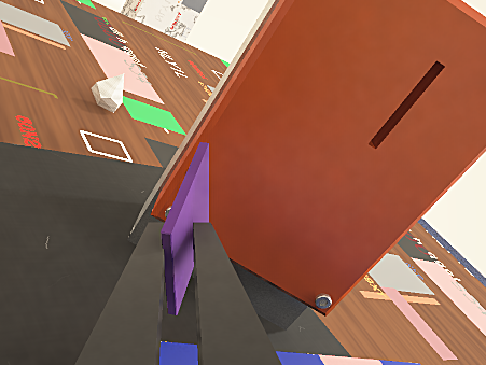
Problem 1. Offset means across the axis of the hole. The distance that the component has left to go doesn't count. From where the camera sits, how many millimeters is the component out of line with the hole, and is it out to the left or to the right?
50.4 mm, to the left
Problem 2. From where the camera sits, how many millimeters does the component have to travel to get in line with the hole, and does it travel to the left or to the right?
50.4 mm, to the right
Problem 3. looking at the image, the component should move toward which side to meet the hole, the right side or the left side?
the right side
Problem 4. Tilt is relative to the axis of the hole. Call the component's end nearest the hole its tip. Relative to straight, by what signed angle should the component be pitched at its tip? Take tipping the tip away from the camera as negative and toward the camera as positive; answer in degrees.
-11°
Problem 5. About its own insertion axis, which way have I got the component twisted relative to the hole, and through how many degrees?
Counterclockwise, through 29 degrees.
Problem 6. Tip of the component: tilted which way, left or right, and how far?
11° to the right
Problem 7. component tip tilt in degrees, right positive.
11
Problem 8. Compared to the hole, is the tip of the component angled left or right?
Right.
